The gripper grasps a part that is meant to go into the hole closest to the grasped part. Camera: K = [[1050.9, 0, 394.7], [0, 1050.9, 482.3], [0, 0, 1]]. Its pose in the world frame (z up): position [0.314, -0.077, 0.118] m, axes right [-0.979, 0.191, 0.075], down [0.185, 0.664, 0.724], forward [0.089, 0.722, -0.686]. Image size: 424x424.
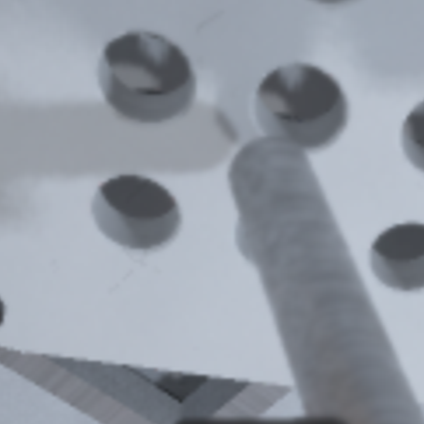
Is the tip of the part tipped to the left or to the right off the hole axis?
left
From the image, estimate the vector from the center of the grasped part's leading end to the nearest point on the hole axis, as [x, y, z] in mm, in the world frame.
[-3.0, -1.5, 0.0]
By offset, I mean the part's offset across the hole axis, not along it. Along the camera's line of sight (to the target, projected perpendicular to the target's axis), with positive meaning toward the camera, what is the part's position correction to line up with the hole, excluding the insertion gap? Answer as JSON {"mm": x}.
{"mm": 2}
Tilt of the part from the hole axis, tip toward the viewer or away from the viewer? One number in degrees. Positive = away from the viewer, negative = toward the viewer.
1
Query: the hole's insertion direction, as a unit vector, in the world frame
[0.00, 0.00, -1.00]
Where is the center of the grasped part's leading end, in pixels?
x=270, y=175
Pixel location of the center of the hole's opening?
x=299, y=110
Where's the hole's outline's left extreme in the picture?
x=253, y=109
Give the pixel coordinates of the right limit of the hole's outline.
x=344, y=111
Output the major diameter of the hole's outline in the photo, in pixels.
91 px
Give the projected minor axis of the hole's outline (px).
85 px
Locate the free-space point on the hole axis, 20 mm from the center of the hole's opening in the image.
x=302, y=239
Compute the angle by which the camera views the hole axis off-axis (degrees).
27°
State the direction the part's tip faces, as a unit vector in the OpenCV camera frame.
[-0.27, -0.69, 0.67]
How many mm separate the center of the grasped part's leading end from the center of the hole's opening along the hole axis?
7 mm
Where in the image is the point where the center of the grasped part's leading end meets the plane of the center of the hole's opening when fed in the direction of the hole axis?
x=270, y=133
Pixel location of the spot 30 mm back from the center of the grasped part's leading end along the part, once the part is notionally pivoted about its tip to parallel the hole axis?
x=267, y=416
